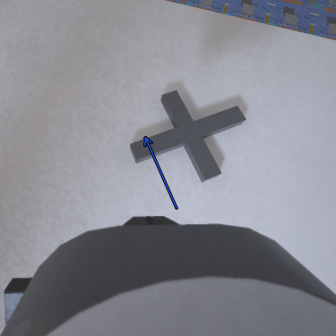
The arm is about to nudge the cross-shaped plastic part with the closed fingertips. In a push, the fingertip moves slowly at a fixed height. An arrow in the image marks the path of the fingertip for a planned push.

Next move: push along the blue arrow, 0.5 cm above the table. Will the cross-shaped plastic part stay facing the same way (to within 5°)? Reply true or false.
false
